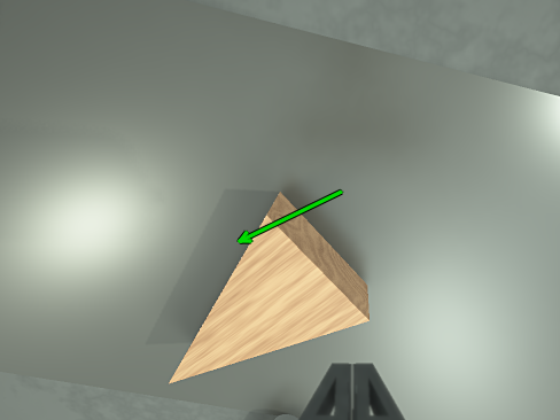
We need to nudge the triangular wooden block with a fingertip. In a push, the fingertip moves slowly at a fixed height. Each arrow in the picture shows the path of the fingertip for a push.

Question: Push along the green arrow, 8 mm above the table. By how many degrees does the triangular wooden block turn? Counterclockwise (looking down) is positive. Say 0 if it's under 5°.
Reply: 41
